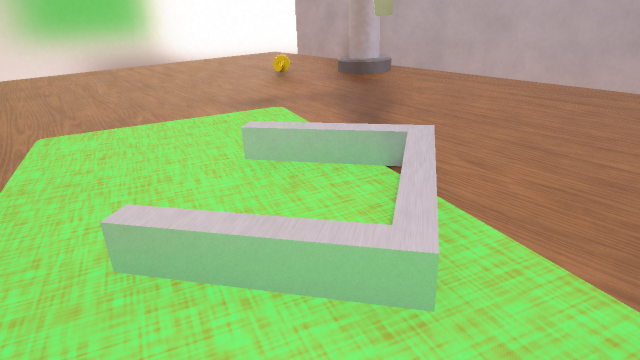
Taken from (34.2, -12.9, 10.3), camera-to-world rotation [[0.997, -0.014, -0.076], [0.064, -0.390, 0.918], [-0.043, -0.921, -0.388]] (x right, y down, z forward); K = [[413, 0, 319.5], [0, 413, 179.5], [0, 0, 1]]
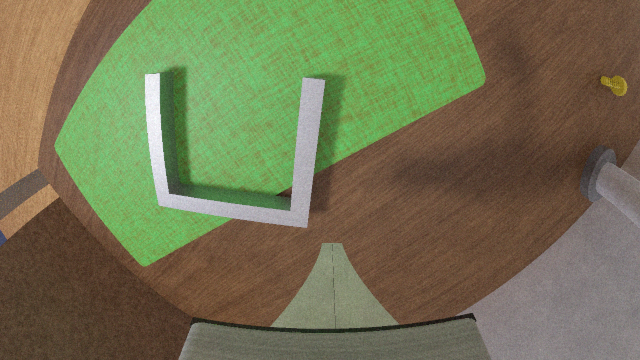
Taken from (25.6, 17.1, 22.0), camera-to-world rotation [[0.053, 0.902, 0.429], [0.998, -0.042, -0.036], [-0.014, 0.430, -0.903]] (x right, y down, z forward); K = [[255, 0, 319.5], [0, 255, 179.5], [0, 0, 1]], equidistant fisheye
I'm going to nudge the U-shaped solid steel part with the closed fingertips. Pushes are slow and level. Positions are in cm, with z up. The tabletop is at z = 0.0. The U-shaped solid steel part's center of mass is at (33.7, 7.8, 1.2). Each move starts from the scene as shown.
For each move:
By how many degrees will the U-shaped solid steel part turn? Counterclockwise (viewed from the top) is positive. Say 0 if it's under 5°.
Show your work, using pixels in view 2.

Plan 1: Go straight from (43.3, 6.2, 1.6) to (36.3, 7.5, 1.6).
Center of mass: (227, 166)
Path: (233, 249) to (228, 192)
Looking along the push, its line passes 0.1 cm right of the center of mass.
That leaves almost no lever to turn it.
Answer: 0

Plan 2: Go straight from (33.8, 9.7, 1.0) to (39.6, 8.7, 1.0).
Center of mass: (227, 166)
Path: (247, 165) to (248, 218)
Looking along the push, its line passes 1.8 cm left of the center of mass.
Pushing on the left turns it clockwise.
Answer: -6

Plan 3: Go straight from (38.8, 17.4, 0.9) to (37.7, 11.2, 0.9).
Center of mass: (227, 166)
Path: (333, 209) to (268, 201)
Looking along the push, its line passes 3.4 cm left of the center of mass.
Pushing on the left turns it clockwise.
Answer: -9

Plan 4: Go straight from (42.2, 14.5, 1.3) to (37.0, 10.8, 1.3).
Center of mass: (227, 166)
Path: (305, 239) to (262, 197)
Looking along the push, its line passes 0.4 cm right of the center of mass.
The fingertip meets that side 46° from head-on, so it slides along it, and the force ends up right of the center of mass.
That turns it counterclockwise.
Answer: 9

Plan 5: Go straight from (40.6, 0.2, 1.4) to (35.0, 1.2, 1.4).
Center of mass: (227, 166)
Path: (180, 227) to (173, 183)
Looking along the push, its line passes 6.3 cm left of the center of mass.
Pushing on the left turns it clockwise.
Answer: -12
